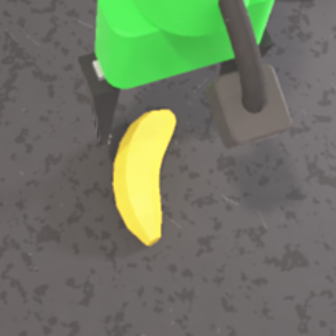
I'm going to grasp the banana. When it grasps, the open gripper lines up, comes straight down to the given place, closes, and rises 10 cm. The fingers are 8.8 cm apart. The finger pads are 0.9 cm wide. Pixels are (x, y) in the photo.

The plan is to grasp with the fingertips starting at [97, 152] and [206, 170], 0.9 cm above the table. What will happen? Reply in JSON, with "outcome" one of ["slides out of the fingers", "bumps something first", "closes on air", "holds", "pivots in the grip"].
{"outcome": "holds"}
